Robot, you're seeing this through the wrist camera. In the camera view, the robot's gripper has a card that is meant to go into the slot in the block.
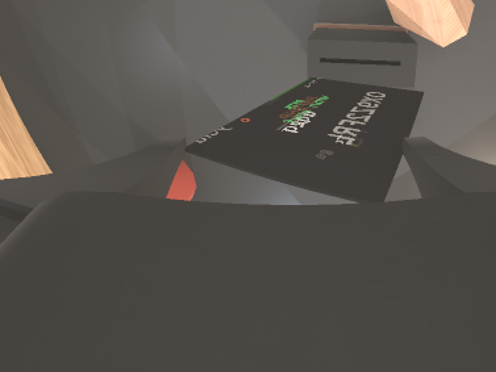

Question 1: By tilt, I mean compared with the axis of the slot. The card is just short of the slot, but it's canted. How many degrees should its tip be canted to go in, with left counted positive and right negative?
+17°
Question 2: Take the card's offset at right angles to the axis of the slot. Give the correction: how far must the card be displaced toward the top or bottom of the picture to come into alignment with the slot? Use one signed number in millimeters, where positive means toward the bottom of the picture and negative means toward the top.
+8 mm
